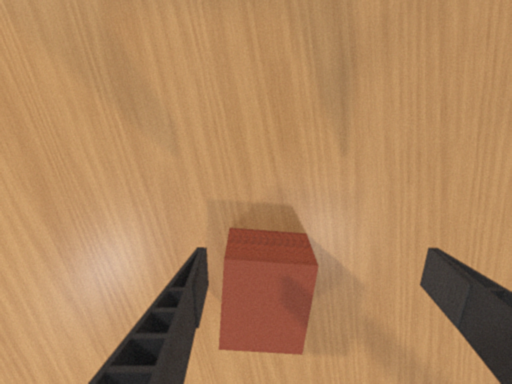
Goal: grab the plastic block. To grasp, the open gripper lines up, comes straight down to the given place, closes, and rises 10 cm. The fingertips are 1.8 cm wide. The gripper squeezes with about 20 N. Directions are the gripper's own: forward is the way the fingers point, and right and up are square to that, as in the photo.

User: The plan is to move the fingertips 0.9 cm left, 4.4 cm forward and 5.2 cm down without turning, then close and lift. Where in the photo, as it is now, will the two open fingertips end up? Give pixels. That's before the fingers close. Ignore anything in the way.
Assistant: (207, 298) and (351, 298)

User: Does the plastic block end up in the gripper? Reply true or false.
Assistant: true
